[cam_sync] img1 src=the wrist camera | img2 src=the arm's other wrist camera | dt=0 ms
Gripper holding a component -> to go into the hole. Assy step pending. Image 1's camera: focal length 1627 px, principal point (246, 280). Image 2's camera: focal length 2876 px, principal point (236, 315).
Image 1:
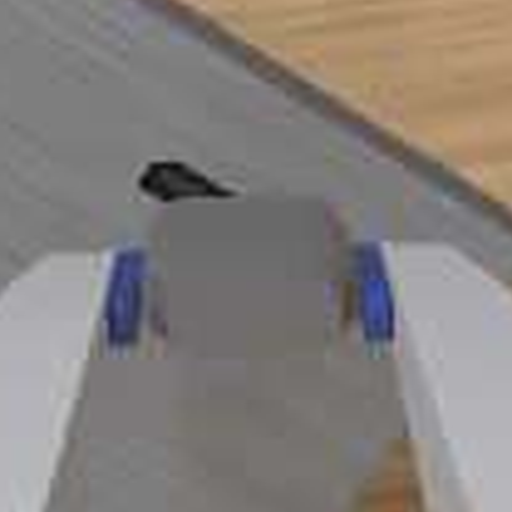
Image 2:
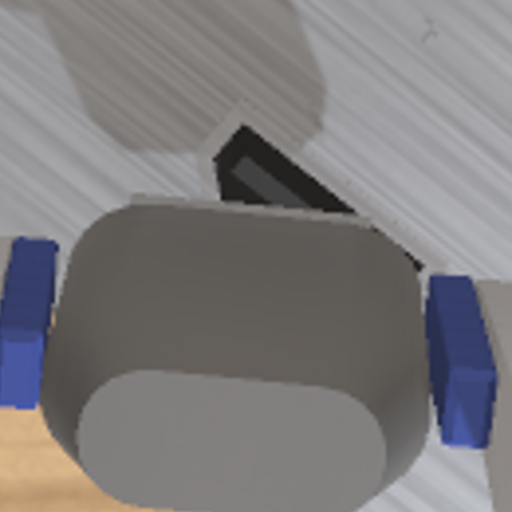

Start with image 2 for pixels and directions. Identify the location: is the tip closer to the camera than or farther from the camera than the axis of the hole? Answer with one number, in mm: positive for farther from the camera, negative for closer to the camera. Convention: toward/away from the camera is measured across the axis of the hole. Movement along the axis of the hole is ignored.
-0.8

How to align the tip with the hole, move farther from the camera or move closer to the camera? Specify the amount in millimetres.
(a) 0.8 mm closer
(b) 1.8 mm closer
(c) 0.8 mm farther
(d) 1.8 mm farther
c

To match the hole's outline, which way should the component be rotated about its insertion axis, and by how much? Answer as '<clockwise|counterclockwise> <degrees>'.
clockwise 34

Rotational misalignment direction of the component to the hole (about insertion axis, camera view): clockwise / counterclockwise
counterclockwise

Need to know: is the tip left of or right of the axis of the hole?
left
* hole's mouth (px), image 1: (204, 202)
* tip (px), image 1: (241, 216)
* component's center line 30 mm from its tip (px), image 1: (254, 312)
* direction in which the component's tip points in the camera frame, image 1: [-0.04, -0.31, 0.95]
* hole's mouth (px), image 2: (309, 223)
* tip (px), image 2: (248, 239)
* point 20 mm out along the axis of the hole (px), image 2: (321, 336)
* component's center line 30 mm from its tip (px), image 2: (232, 438)
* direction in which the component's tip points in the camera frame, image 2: [0.03, -0.35, 0.94]
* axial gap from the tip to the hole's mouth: 4.8 mm
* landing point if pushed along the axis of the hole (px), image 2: (247, 214)
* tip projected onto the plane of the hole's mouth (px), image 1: (240, 203)

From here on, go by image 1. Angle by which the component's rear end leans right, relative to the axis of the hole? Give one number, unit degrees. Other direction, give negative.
2

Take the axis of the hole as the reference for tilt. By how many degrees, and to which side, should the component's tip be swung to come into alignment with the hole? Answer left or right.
2 degrees, right
